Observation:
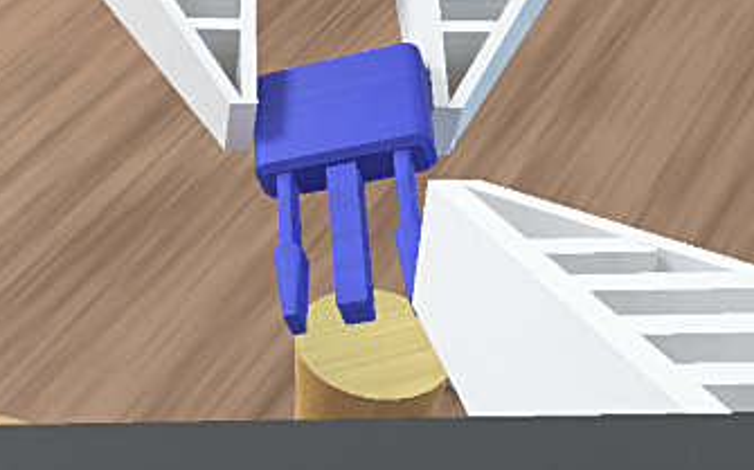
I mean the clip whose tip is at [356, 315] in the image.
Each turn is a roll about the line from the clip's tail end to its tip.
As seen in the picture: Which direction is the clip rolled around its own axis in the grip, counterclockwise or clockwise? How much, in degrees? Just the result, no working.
21° counterclockwise
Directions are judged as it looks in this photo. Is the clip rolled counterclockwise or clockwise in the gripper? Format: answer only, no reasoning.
counterclockwise
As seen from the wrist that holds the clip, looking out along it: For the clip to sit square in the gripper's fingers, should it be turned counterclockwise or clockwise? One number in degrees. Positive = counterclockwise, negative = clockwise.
21
